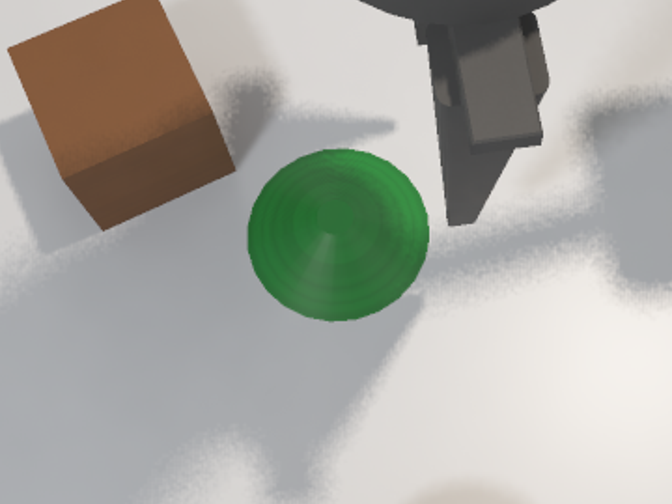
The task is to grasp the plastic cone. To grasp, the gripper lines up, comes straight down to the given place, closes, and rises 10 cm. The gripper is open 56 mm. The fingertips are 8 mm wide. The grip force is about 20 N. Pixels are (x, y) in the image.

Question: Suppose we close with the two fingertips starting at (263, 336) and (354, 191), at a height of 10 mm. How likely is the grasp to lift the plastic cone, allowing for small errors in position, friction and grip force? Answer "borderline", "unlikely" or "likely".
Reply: unlikely
